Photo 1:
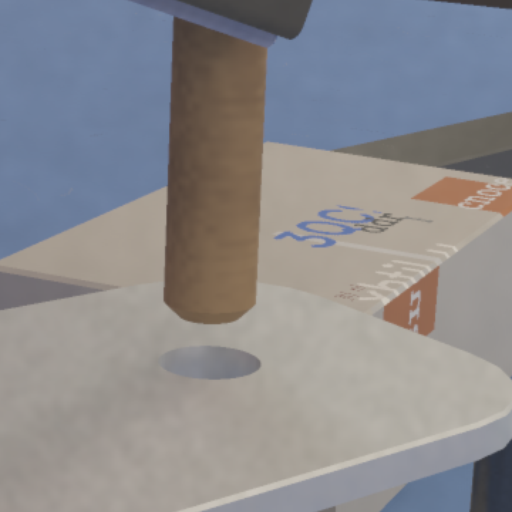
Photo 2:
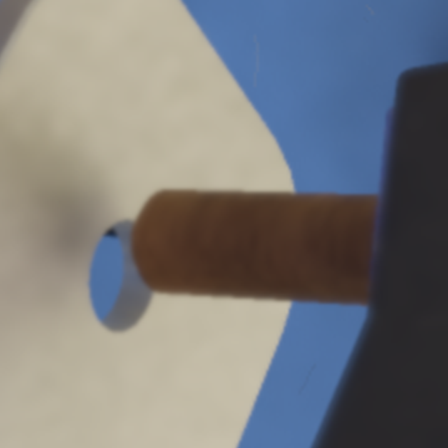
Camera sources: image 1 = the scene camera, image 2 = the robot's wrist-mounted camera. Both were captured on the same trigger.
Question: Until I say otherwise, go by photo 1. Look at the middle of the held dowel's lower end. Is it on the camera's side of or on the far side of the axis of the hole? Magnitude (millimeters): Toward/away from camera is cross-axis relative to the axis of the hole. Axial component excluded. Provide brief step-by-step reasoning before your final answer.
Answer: Photo 1: tip at (209, 316), hole at (209, 362)
Photo 2: tip at (151, 240), hole at (123, 275)
Let g be the gap along the axis, d the offset away from photo 1's camera, and s the offset to the right in photo 1
s ≈ -0.3 mm
In photo 1 it looks 4.7 mm out along the axis: 0.94 g + 0.33 d = 4.7
In photo 2 it looks -3.4 mm across the axis (down is positive): -0.93 d - 0.37 s = -3.4
Solving: g = 3.7 mm, d = 3.8 mm
Answer: Far side, 3.8 mm
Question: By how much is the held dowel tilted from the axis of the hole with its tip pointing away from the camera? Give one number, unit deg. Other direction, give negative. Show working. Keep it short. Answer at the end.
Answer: Tip at (209, 316)
20 mm back along its center line: (216, 124)
If it were straight, that would be at (218, 126)
The difference has a component of 2.0 px away from the camera
At about 2.11 px/mm, that's 2.0 / 2.11 = 0.9 mm
Its rear end leans asin(0.9 / 20) = 3° that way, so its tip points towards the camera
Answer: -3
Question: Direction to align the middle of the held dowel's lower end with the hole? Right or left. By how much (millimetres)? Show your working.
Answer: Tip at (209, 316), hole at (209, 362)
Gap along the axis ≈ 3.7 mm
Pushed straight in, it lands at (207, 350)
Its miss has a component of 2.9 px left
Scale that way ≈ 9.87 px/mm
Offset = 2.9 / 9.87 = 0.3 mm
Answer: Right, 0.3 mm
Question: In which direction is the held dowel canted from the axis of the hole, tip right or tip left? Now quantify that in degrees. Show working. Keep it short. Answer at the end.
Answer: Tip at (209, 316)
20 mm back along its center line: (216, 124)
If it were straight, that would be at (218, 126)
The difference has a component of 1.7 px left
At about 10.07 px/mm, that's 1.7 / 10.07 = 0.2 mm
Its rear end leans asin(0.2 / 20) = 1° that way, so its tip points right
Answer: Right, 1 deg
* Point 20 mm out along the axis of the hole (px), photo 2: (313, 295)
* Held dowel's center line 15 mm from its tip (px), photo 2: (293, 246)
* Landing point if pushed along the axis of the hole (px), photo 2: (117, 237)
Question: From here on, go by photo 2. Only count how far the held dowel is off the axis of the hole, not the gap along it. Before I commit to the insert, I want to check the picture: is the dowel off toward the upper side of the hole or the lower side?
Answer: It's off toward the upper side in the picture.
